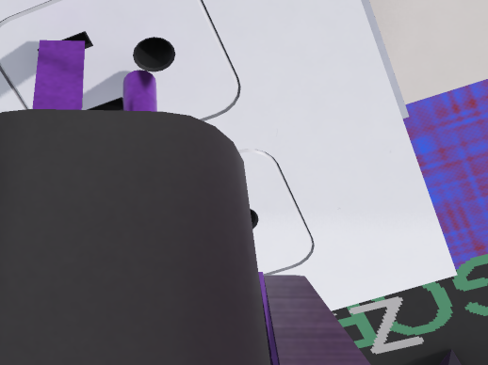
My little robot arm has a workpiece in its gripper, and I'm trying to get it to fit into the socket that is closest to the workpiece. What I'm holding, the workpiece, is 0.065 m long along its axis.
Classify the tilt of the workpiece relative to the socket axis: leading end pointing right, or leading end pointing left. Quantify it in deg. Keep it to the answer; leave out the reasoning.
Right, 1°
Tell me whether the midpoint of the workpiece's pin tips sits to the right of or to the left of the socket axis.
Left
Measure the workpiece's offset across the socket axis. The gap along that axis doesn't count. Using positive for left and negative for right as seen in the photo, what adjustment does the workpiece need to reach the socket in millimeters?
-2.6 mm
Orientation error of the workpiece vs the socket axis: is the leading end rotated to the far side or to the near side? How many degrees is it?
Near side, 1°
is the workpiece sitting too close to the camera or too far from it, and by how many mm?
too far from the camera, 1.0 mm
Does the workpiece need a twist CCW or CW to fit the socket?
It needs a 25° twist CCW.
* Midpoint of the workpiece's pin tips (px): [98, 80]
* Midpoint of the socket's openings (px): [116, 68]
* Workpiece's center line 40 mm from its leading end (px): [92, 291]
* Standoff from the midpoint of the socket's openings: 1.4 mm
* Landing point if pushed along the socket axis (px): [98, 74]
